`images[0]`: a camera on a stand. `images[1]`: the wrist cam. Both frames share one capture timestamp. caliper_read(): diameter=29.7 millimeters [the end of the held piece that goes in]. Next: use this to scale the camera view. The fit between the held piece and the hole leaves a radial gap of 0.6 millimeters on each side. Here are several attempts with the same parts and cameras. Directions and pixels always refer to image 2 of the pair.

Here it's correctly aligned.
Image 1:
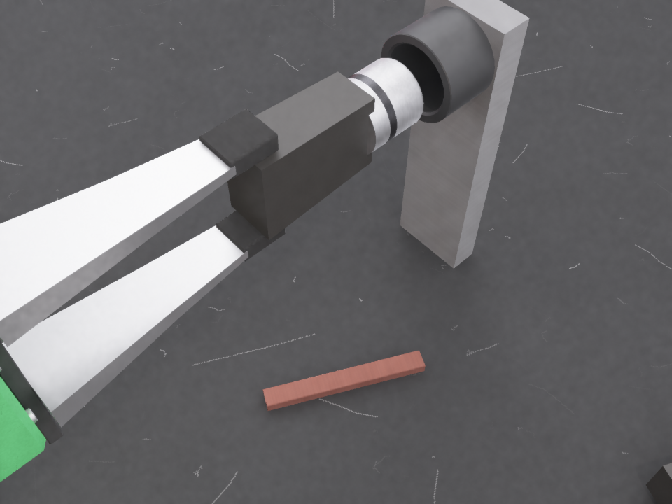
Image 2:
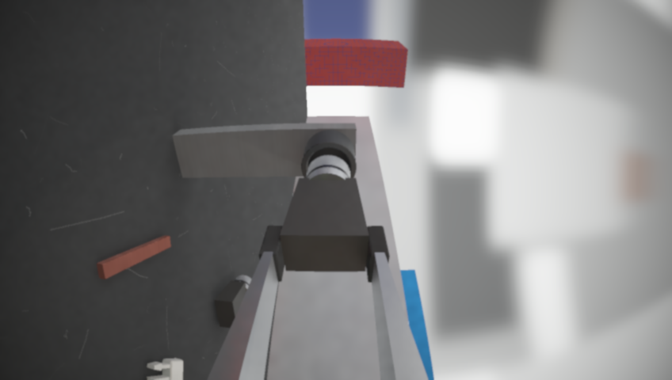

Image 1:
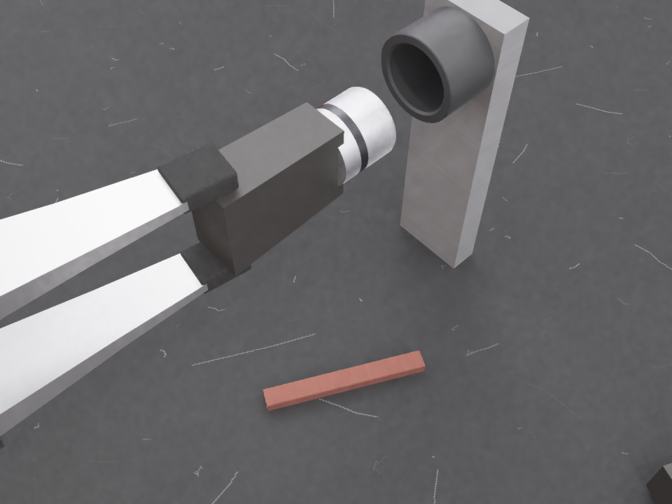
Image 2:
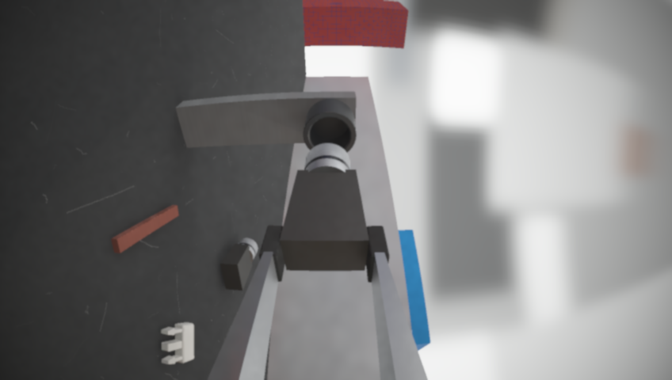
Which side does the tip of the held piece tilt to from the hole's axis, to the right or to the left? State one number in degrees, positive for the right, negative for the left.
0

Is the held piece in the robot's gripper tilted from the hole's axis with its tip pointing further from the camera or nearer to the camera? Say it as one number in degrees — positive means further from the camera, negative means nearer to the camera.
0
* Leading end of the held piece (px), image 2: (327, 161)
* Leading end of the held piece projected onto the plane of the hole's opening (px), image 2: (328, 140)

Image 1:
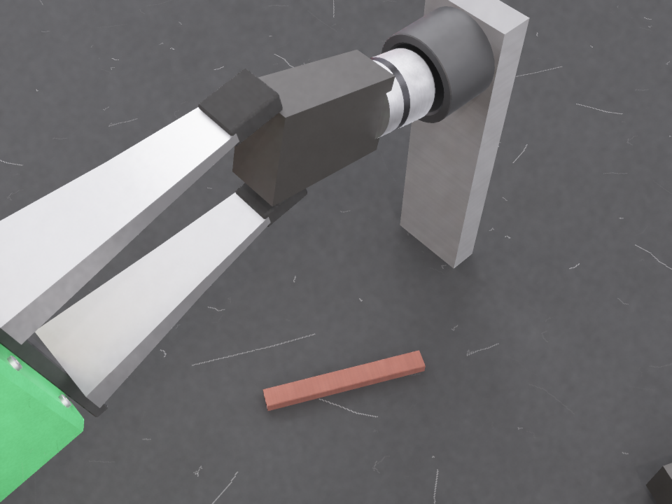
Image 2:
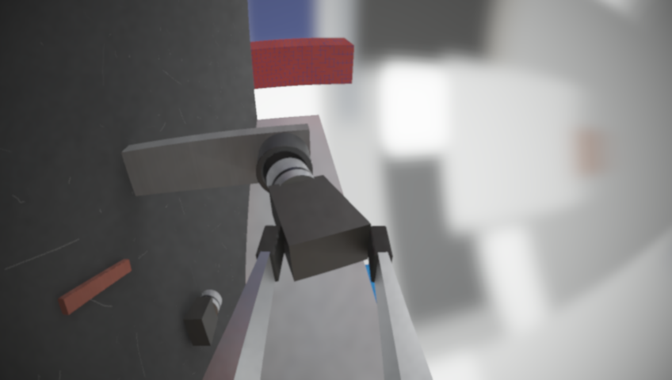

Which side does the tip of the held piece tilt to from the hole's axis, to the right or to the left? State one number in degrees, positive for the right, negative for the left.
-13
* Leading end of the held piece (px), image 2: (287, 177)
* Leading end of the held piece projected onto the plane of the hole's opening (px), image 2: (287, 173)
